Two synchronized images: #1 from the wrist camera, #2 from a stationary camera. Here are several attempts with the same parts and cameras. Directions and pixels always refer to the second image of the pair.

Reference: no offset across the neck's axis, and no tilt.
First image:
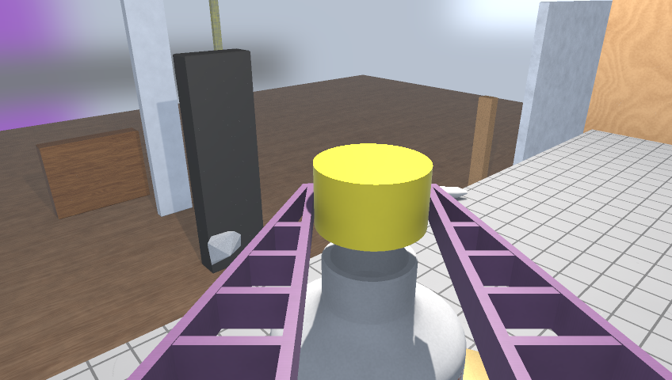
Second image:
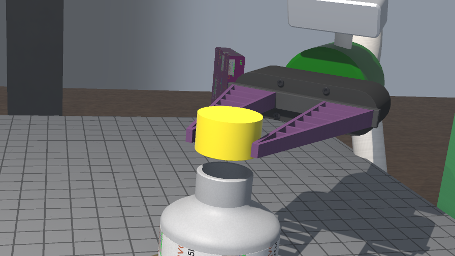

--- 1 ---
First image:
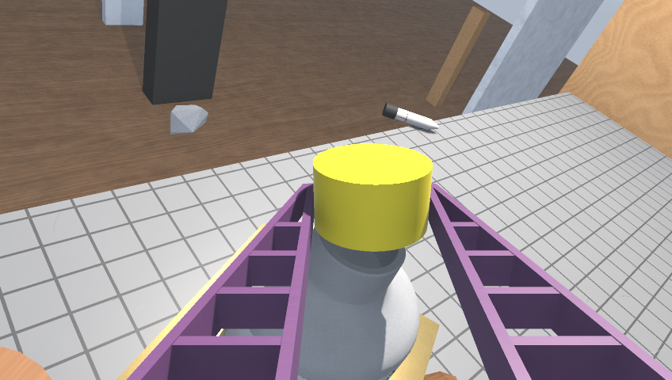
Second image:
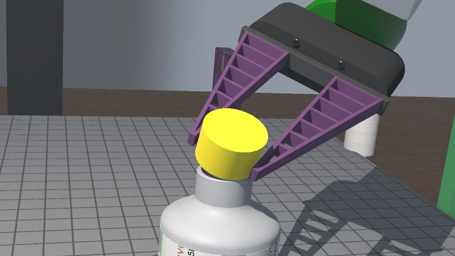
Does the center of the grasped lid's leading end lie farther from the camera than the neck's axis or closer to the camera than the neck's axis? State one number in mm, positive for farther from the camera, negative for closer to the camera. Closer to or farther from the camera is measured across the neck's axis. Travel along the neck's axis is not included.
0.6
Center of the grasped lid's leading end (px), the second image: [226, 157]
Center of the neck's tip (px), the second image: [225, 170]

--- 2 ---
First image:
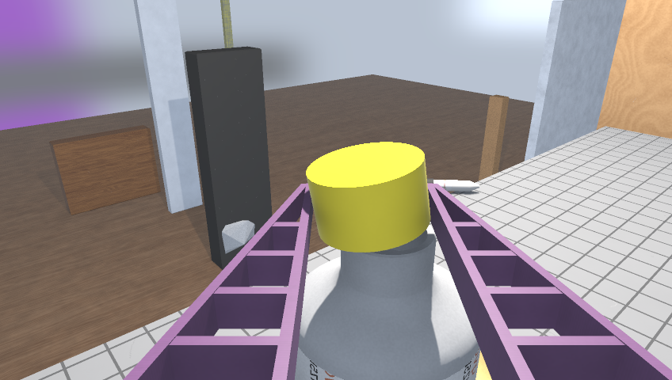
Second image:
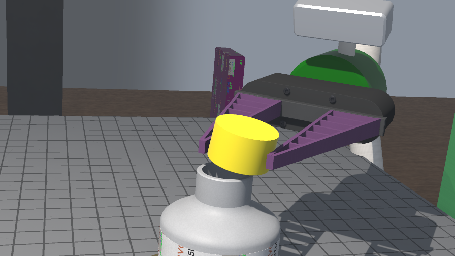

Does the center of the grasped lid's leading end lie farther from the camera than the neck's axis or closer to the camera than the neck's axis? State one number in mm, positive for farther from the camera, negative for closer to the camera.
2.3
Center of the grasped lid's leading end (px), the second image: [238, 160]
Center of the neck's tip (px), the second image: [225, 170]

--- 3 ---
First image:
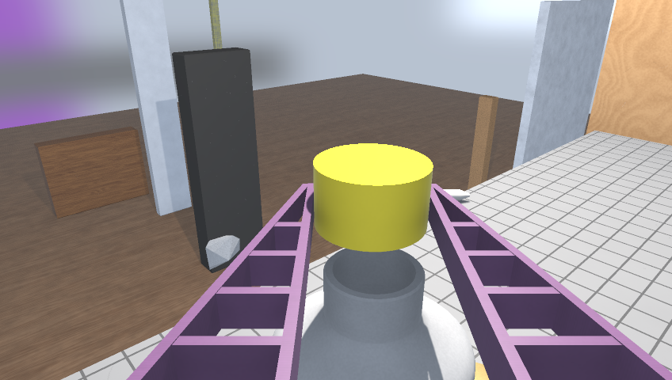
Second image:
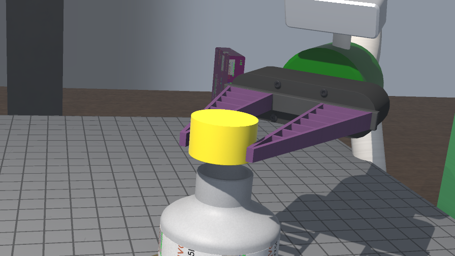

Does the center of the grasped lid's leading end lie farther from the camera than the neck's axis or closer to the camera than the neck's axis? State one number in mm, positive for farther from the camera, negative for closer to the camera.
-7.9
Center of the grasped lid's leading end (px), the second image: [221, 154]
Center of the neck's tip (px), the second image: [225, 170]

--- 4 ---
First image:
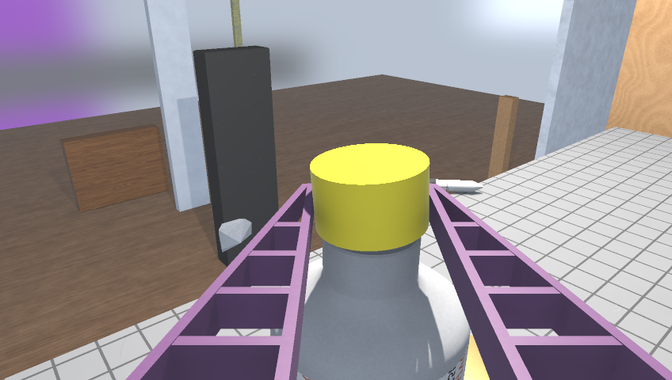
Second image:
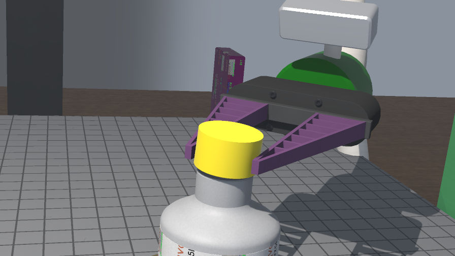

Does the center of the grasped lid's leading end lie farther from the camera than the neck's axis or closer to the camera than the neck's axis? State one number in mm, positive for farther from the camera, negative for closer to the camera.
0.0
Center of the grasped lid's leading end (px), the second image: [225, 166]
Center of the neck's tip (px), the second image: [225, 170]

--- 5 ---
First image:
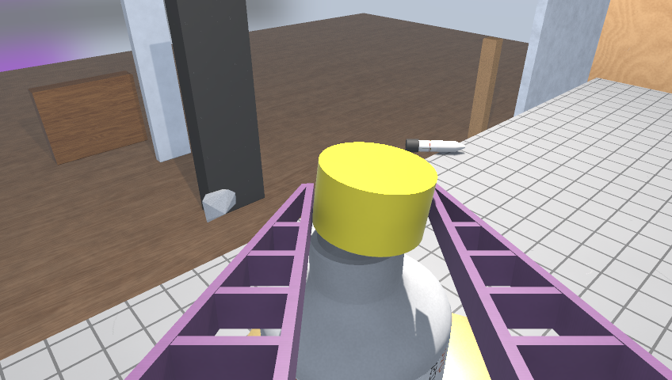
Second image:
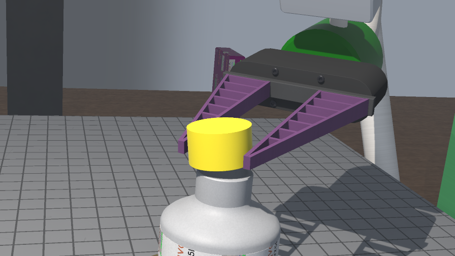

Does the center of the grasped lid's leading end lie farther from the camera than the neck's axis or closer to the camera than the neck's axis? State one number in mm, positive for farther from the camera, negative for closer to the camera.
1.8
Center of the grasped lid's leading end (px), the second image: [220, 161]
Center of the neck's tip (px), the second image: [225, 170]
